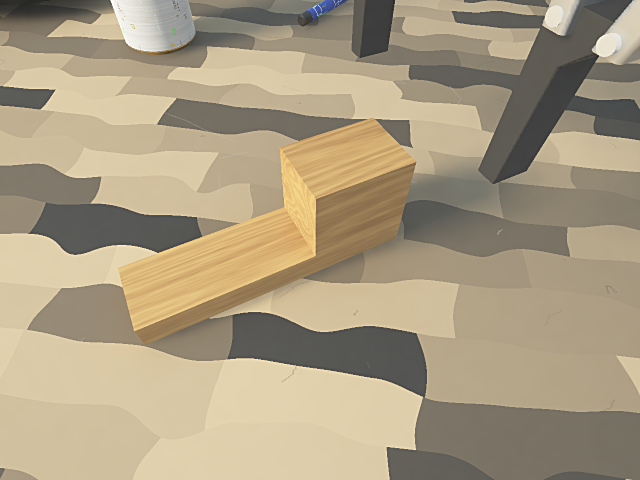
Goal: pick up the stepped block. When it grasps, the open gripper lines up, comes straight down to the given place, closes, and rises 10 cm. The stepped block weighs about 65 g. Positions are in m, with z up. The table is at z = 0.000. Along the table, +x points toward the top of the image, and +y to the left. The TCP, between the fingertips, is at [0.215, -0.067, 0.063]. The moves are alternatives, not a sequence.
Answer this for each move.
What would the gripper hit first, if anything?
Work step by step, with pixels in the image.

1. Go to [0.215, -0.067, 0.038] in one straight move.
Path of the gripper's tip: [426, 101] to [414, 149]
Height above the table: 0.063 m to 0.038 m
Nothing is in the way.
Answer: Nothing

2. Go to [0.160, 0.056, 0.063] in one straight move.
Path of the gripper's tip: [426, 101] to [77, 194]
Height above the table: 0.063 m to 0.063 m
Nothing is in the way.
Answer: Nothing
